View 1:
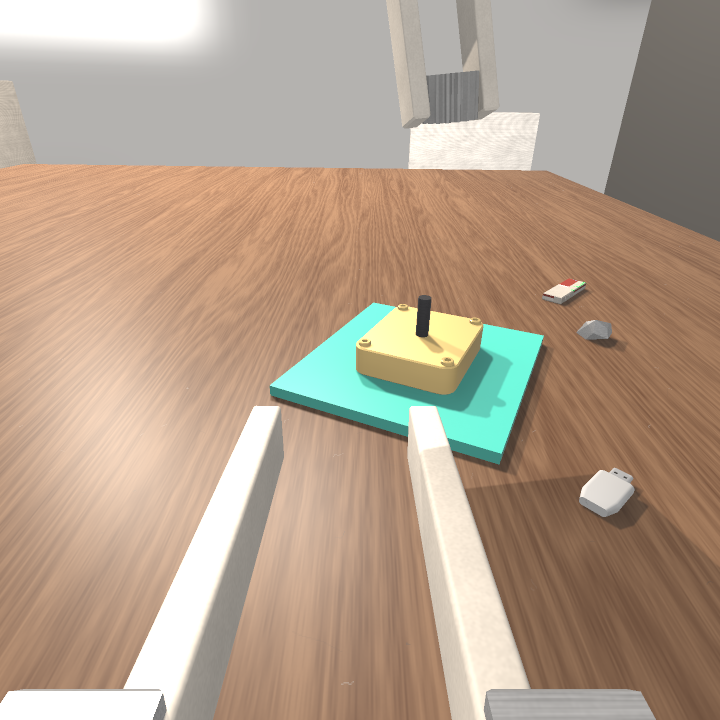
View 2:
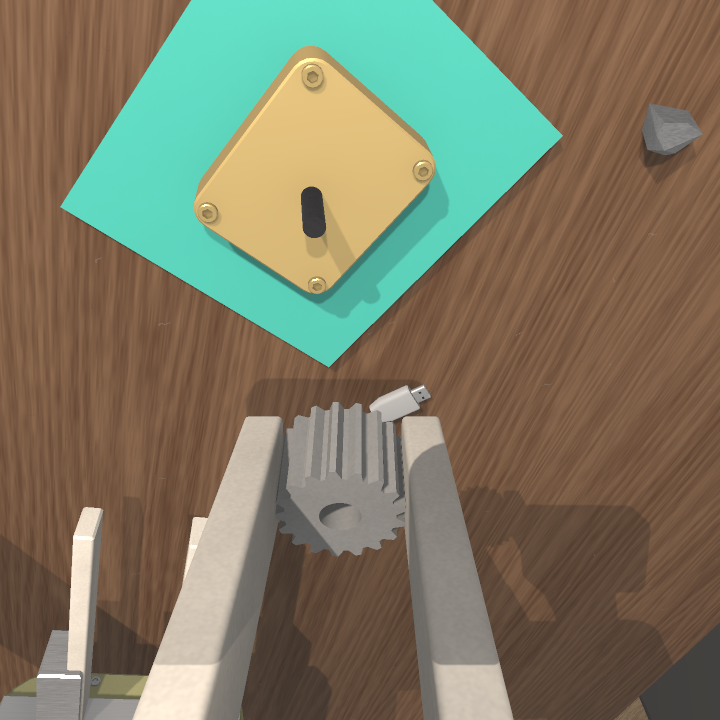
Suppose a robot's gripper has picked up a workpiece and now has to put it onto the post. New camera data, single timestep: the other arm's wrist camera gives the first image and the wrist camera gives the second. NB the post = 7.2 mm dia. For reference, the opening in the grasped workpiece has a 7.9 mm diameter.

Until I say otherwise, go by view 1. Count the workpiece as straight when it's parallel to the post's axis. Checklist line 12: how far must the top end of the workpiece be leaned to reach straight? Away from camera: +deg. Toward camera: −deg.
2°
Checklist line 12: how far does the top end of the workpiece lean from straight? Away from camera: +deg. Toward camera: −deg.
-2°
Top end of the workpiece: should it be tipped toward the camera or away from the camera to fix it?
away
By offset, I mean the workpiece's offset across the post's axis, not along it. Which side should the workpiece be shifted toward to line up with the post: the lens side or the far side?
the far side
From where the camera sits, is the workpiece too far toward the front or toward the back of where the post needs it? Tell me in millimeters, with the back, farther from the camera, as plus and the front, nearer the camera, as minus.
-5.2 mm
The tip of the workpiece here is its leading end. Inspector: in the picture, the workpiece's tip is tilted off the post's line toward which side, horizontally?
Right
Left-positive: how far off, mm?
-4.4 mm
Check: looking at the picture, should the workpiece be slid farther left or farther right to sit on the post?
Farther left
